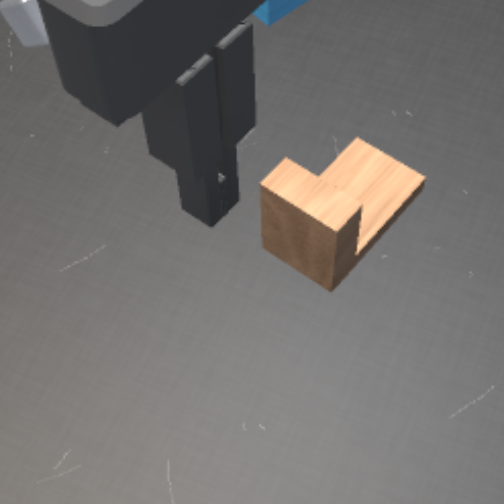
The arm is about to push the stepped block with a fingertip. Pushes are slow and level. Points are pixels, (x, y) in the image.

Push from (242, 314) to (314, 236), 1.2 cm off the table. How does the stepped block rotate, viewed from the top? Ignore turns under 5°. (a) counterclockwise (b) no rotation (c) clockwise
b
